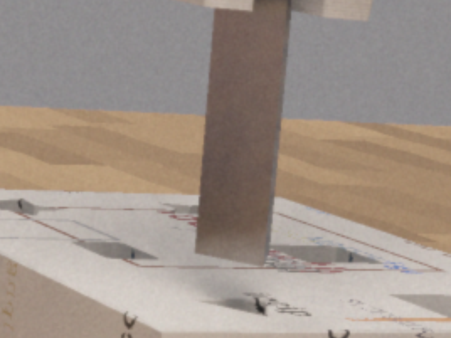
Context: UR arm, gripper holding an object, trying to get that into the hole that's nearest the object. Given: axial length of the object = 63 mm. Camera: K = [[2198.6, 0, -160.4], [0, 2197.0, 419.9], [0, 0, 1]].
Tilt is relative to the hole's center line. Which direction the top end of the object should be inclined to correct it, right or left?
It should be inclined to the right.
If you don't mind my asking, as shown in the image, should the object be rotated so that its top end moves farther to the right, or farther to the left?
Its top end should move 3° farther to the right.
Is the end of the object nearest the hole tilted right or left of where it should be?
right
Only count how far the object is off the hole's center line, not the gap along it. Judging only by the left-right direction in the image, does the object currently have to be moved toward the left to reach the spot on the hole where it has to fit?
No
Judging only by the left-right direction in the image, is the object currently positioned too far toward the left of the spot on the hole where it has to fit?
Yes
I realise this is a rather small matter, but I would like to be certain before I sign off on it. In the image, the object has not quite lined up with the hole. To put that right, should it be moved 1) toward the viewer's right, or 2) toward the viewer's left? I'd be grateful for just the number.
1
